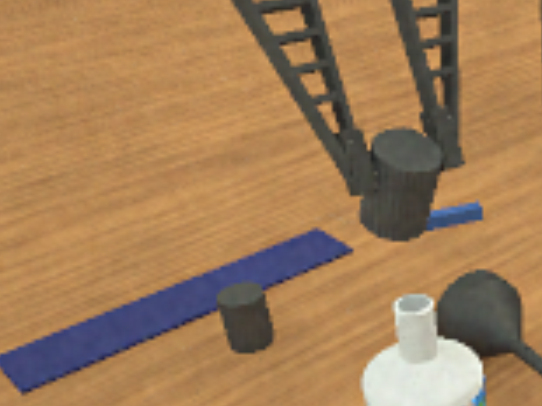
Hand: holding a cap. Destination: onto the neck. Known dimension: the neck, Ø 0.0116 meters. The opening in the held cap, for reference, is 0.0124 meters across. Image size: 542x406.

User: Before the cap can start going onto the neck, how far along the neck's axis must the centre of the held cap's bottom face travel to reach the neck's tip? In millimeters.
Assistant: 30.3 mm
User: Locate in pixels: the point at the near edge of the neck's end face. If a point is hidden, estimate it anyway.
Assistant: (414, 314)
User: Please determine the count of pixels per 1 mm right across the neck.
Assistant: 3.5
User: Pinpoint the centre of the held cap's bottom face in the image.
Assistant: (393, 219)
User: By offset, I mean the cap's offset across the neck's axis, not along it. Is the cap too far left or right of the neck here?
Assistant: left
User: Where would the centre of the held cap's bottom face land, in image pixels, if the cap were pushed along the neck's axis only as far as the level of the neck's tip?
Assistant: (406, 313)
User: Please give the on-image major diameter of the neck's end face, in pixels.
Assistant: 40 px
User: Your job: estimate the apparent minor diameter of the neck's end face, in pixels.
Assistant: 21 px
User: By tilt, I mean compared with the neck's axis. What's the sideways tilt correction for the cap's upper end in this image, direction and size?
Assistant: Left, 15°
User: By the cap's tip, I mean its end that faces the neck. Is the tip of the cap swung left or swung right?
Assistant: It's swung left.
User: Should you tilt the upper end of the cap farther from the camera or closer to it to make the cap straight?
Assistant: farther
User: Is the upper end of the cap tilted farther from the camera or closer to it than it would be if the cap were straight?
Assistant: closer
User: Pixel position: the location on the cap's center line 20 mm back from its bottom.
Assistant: (405, 159)
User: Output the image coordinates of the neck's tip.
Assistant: (413, 303)
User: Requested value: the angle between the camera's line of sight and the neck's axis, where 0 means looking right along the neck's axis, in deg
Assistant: 58 degrees
